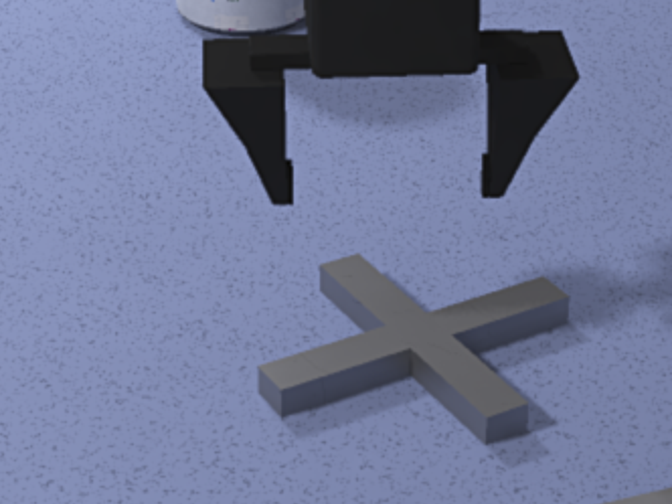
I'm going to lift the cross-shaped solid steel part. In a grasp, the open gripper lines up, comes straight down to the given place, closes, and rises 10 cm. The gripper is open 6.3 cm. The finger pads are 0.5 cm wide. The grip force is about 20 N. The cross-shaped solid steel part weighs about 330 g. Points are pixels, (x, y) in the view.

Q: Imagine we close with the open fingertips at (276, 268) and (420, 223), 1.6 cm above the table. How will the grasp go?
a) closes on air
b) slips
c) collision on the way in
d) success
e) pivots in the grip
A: a
